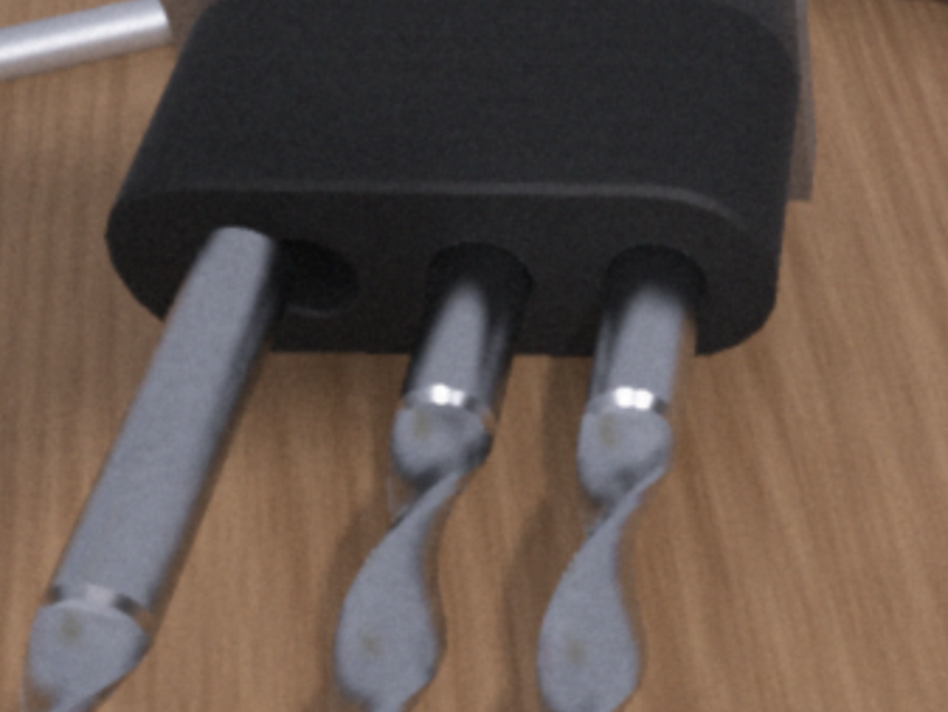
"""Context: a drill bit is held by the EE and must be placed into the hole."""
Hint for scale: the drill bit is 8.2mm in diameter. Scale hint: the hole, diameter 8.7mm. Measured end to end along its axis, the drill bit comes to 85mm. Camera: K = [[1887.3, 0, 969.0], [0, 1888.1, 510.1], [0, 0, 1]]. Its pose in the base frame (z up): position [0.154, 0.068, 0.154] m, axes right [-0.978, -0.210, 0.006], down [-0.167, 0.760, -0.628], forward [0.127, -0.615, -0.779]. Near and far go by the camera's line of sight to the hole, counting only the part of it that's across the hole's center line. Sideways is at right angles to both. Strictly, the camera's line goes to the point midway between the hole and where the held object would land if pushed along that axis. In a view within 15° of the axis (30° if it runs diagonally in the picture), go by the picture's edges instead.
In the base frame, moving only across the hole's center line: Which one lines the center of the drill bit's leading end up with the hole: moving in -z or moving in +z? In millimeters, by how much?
-z, 4.5 mm

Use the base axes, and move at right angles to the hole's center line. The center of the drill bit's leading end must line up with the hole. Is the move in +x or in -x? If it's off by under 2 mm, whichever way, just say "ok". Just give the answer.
-x

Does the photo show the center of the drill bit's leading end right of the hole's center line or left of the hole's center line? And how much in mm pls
Left, 4.8 mm

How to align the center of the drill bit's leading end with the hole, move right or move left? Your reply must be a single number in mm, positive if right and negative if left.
4.8

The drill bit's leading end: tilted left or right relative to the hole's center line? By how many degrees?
Right, 2°

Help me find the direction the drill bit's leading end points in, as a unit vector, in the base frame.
[0.16, -0.99, 0.00]

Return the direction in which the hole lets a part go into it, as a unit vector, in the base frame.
[0.20, -0.98, 0.00]

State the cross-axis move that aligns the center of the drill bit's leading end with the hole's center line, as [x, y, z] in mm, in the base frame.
[-3.0, -0.6, -4.5]

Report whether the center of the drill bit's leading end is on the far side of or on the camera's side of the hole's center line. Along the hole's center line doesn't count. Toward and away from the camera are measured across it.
Camera's side

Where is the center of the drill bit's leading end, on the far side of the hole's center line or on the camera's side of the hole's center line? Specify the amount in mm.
Camera's side, 2.5 mm

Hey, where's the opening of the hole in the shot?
(307, 279)

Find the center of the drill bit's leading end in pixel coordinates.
(250, 257)

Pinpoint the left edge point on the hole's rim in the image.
(256, 261)

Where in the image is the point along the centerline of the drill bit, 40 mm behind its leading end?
(87, 647)

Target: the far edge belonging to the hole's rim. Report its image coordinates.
(296, 309)

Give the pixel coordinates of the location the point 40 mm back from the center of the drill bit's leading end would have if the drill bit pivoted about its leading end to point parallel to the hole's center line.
(108, 647)

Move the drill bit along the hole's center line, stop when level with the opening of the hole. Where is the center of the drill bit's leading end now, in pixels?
(257, 240)
